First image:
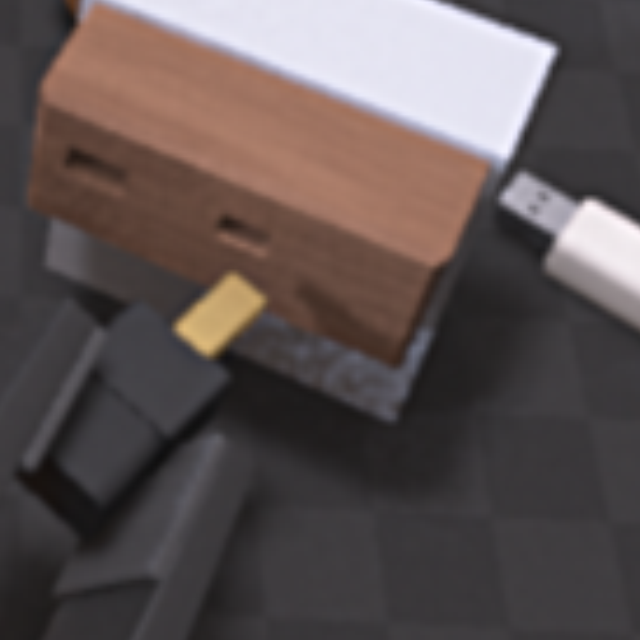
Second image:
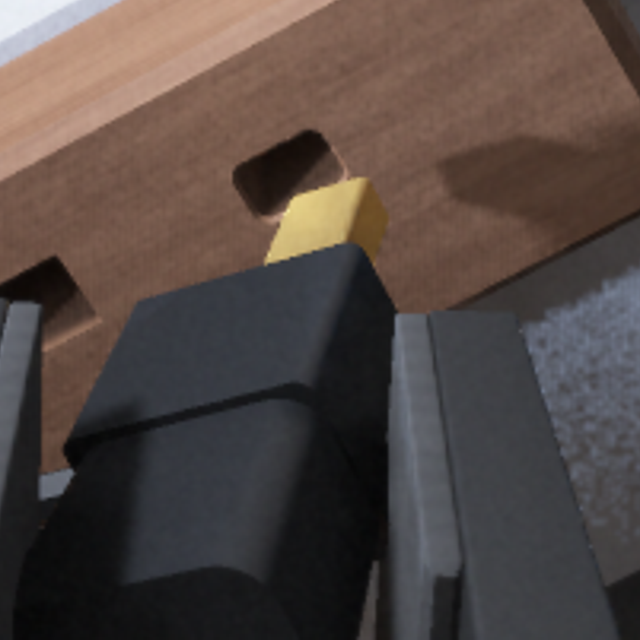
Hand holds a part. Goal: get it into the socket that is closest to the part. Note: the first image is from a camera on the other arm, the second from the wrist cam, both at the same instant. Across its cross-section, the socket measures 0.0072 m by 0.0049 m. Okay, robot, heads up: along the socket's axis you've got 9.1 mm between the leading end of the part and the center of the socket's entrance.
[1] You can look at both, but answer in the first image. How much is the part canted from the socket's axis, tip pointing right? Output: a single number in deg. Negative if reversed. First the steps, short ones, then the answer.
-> Tip at (246, 293)
30 mm back along its center line: (104, 426)
If it were straight, that would be at (159, 465)
The difference has a component of 66.9 px left
At about 7.85 px/mm, that's 66.9 / 7.85 = 8.5 mm
Its back end leans asin(8.5 / 30) = 16° that way, so its tip points right
=> 16
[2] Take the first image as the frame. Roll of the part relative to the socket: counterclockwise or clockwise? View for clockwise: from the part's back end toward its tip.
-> clockwise
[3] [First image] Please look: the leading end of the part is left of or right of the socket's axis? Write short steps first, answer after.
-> Tip at (246, 293), socket at (243, 235)
Gap along the axis ≈ 9.1 mm
Pushed straight in, it lands at (271, 245)
Its miss has a component of 29.1 px right
Scale that way ≈ 7.26 px/mm
Offset = 29.1 / 7.26 = 4.0 mm
=> right
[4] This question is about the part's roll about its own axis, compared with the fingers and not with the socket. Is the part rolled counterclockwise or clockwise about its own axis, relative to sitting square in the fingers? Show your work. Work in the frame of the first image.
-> Across its tip, its midline runs from (229, 278) to (264, 308)
Square in the fingers, that would run from (233, 274) to (259, 312)
So it's rolled about 30° counterclockwise
=> counterclockwise
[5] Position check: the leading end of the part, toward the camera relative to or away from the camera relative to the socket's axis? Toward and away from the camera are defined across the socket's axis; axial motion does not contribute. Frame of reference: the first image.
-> toward
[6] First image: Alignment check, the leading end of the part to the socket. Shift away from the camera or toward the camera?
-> away
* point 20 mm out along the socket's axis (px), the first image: (188, 341)
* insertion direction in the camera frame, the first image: [0.48, -0.68, 0.56]
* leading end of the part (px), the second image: (340, 208)
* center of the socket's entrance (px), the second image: (290, 176)
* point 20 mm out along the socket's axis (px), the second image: (293, 323)
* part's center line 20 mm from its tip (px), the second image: (266, 400)
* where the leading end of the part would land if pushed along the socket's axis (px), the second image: (336, 147)
